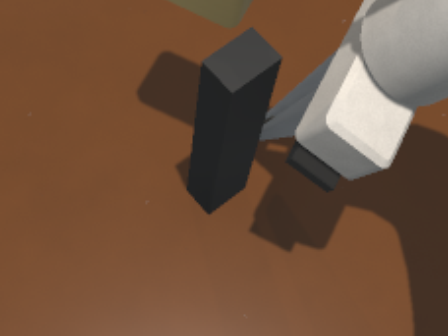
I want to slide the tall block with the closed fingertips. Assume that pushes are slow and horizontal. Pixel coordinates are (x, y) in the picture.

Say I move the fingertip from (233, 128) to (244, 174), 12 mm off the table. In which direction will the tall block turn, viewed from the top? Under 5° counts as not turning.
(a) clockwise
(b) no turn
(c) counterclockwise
a
